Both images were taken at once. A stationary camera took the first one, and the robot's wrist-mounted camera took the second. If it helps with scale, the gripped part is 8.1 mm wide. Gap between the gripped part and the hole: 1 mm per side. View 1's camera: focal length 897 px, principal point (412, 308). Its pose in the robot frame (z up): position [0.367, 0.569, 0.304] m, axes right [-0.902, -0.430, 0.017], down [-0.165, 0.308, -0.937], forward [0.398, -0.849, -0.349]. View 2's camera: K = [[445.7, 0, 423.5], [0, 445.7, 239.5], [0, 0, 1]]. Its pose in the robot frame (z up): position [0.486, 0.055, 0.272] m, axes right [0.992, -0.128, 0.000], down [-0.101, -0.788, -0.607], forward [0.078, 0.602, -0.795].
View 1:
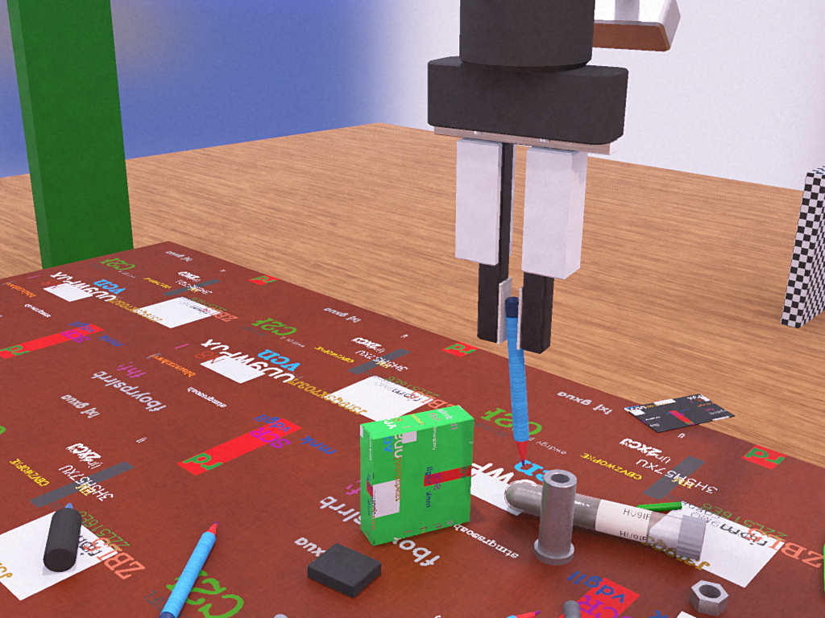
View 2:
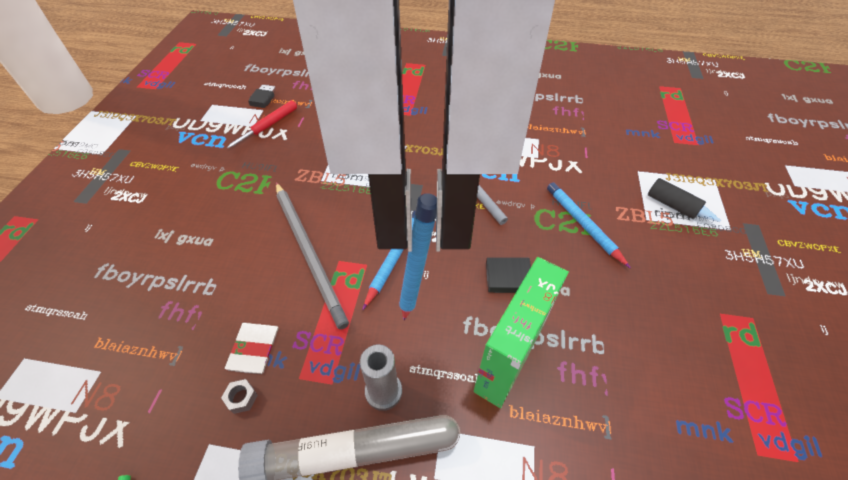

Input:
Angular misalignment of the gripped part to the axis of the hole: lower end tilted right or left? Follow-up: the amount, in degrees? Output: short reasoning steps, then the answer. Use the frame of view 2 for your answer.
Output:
Lower end at (404, 319)
50 mm back along its center line: (415, 266)
If it were straight, that would be at (400, 266)
The difference has a component of 14.6 px right
At about 2.28 px/mm, that's 14.6 / 2.28 = 6.4 mm
Its top leans asin(6.4 / 50) = 7° that way, so its lower end points left
Final answer: Left, 7 degrees
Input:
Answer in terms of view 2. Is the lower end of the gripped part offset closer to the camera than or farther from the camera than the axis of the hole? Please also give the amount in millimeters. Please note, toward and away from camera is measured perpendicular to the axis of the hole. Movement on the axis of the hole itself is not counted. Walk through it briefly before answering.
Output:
View 2: lower end at (404, 319), hole at (377, 360)
View 1: lower end at (523, 466), hole at (560, 477)
Let g be the gap along the axis, d the offset away from view 2's camera, and s the offset to the right in view 2
s ≈ 16.9 mm
In view 2 it looks 16.9 mm out along the axis: 0.39 g + 0.92 d - 0.08 s = 16.9
In view 1 it looks 3.8 mm out along the axis: 0.86 g - 0.5 d + 0.1 s = 3.8
Solving: g = 11.2 mm, d = 15.1 mm
Final answer: Farther, 15.1 mm
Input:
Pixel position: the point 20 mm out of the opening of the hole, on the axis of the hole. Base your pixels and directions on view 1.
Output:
(562, 445)
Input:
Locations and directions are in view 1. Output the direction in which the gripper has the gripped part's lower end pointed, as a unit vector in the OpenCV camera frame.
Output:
[0.09, 0.95, 0.28]
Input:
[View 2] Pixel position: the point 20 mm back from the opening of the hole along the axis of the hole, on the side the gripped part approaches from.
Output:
(373, 344)
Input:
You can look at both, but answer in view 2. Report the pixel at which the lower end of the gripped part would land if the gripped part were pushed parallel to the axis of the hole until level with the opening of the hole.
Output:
(405, 329)
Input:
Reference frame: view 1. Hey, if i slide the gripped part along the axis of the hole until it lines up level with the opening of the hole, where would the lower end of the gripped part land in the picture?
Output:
(522, 484)
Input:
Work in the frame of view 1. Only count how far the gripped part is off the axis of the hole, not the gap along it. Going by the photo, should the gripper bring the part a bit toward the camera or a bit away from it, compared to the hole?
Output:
A bit away from the camera, 11.0 mm.
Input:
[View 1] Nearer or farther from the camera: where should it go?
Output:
farther
